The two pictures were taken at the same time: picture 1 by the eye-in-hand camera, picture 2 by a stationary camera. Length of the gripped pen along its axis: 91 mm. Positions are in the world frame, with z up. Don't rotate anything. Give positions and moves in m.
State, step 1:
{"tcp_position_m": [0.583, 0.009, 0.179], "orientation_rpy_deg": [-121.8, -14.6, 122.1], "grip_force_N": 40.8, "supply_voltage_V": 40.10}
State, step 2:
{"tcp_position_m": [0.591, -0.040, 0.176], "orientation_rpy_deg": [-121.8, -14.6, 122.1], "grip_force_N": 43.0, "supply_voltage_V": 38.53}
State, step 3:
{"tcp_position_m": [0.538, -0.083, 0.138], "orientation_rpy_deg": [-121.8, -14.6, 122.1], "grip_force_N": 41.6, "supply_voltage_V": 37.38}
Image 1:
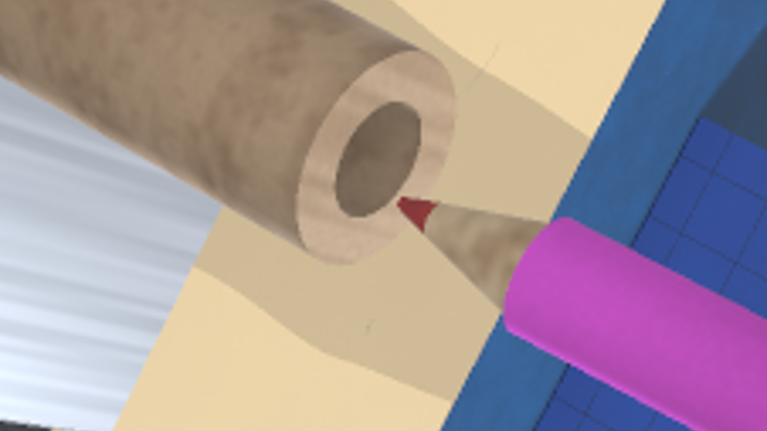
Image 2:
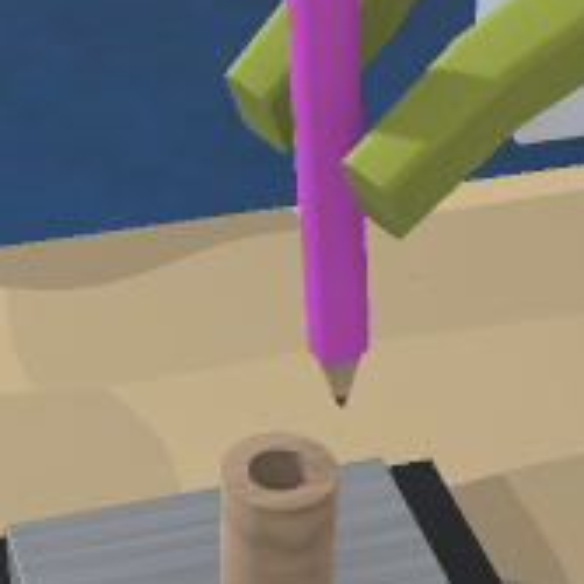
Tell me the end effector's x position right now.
0.538

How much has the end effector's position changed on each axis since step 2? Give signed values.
[-0.053, -0.043, -0.038]

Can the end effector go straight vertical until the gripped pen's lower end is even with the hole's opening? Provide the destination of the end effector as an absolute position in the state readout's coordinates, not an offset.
[0.538, -0.083, 0.129]
